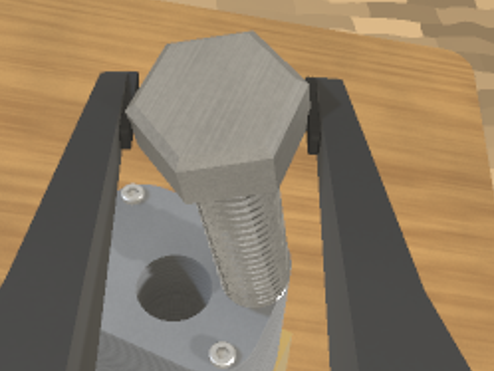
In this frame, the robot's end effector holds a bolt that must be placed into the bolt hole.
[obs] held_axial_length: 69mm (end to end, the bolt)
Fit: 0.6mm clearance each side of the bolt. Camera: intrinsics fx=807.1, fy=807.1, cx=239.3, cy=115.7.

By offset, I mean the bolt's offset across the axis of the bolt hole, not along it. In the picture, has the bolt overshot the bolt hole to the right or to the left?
It has overshot to the right.
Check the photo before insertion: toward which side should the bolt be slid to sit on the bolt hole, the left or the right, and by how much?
The left, 18.0 mm
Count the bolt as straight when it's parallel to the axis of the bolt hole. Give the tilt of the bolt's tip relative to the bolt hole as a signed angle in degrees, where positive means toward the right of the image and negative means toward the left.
+8°
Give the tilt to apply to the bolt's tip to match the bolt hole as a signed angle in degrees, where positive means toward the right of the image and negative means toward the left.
-8°
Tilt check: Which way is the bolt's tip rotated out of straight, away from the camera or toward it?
The tip is rotated 9° away from the camera.
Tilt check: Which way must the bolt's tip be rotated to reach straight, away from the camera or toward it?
The tip must be rotated 9° toward the camera.
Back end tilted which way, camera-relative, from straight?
Toward the camera.
